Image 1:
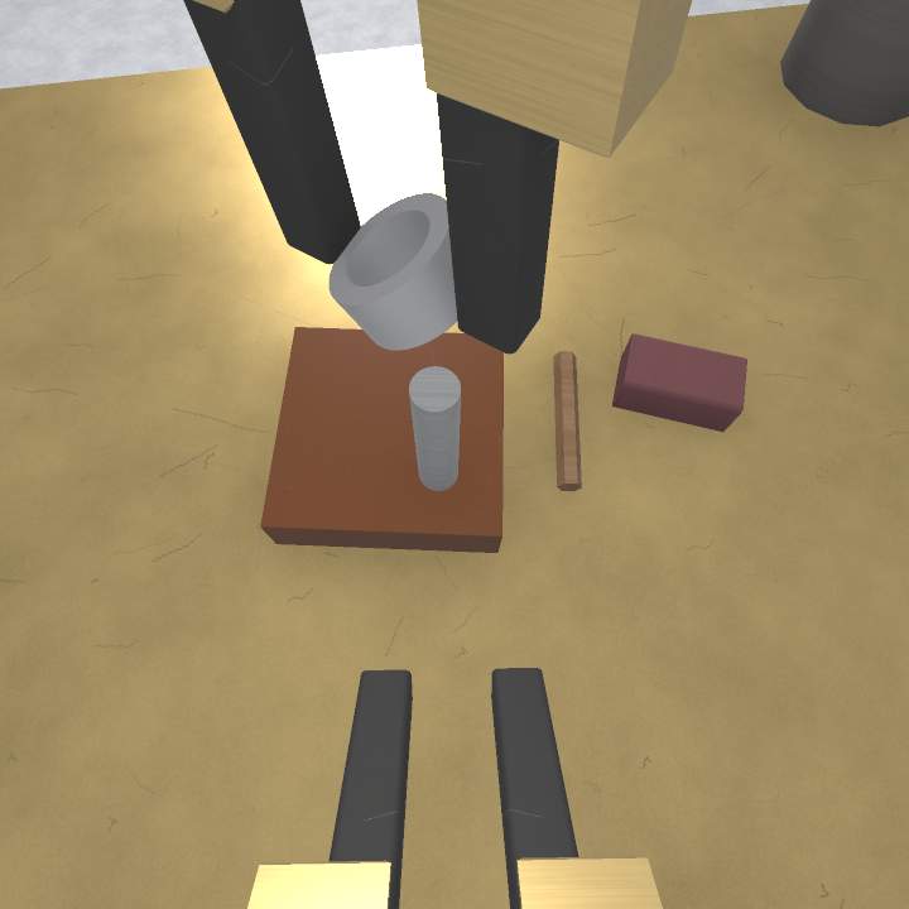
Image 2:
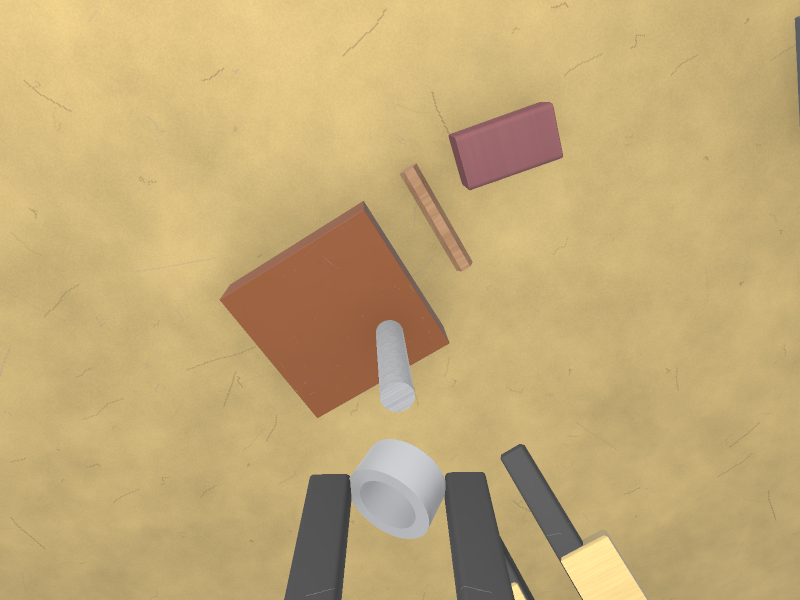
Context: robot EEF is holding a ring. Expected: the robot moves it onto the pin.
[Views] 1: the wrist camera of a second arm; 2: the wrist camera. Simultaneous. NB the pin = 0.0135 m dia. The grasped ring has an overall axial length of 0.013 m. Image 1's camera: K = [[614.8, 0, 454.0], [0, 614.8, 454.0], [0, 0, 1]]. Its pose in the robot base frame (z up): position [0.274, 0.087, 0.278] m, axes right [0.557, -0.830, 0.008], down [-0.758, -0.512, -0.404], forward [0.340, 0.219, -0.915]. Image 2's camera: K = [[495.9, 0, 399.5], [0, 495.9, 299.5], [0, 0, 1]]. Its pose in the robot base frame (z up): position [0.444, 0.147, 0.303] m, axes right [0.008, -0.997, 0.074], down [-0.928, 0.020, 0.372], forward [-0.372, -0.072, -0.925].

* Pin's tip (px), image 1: (435, 388)
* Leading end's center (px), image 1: (425, 296)
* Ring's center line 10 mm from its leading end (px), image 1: (396, 260)
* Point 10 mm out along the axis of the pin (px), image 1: (434, 368)
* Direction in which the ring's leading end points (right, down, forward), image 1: [0.50, 0.49, 0.71]
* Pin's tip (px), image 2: (397, 397)
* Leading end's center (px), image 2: (406, 472)
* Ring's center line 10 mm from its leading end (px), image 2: (392, 496)
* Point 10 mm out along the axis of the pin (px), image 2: (399, 412)
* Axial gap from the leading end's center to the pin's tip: 39.5 mm
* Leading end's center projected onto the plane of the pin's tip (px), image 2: (397, 401)
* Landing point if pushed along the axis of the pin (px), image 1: (430, 394)
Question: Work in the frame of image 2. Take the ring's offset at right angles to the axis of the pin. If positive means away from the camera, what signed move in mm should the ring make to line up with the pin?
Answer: -2.1 mm
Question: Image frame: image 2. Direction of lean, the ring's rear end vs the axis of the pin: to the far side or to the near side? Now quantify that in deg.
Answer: 6° to the far side
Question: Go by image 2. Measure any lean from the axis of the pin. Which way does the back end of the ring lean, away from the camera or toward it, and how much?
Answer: Away from the camera, 6 degrees.
